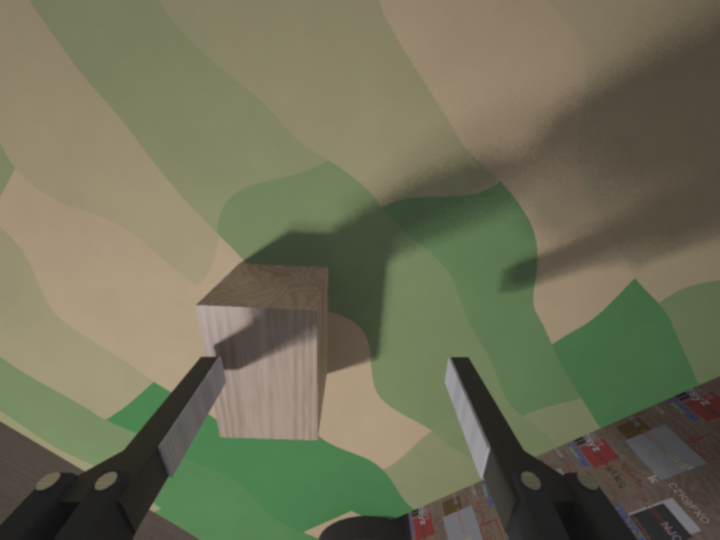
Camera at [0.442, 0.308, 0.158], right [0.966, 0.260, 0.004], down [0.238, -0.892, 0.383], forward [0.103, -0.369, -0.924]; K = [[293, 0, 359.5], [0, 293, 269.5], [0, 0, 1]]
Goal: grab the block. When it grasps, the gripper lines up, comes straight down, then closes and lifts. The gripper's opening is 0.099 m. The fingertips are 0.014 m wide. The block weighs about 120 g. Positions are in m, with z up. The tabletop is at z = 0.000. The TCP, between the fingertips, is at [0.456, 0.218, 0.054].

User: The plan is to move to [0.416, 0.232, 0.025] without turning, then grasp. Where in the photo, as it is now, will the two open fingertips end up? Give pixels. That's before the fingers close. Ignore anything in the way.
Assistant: [171, 290] and [367, 290]

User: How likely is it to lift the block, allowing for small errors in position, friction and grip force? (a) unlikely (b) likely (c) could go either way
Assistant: b

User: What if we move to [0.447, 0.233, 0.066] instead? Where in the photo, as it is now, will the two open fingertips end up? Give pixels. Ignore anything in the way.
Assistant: [190, 354] and [447, 355]

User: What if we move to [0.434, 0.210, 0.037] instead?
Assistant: [193, 349] and [390, 349]
